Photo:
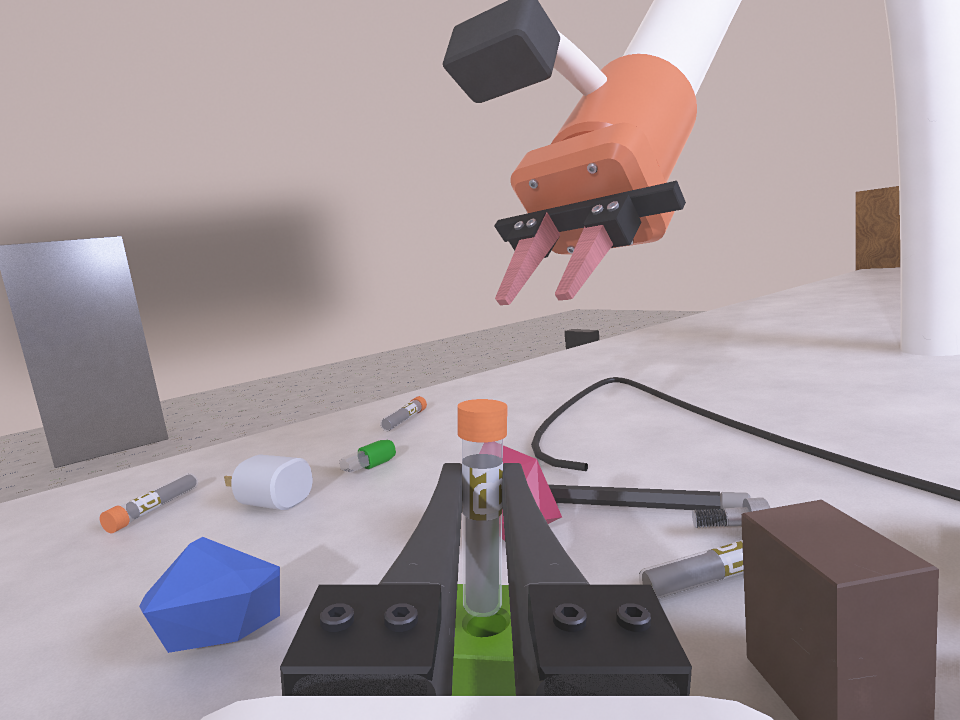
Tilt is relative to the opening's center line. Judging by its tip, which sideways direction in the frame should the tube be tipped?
Right
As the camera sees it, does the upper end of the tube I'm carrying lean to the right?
Yes
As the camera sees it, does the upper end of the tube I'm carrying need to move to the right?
No
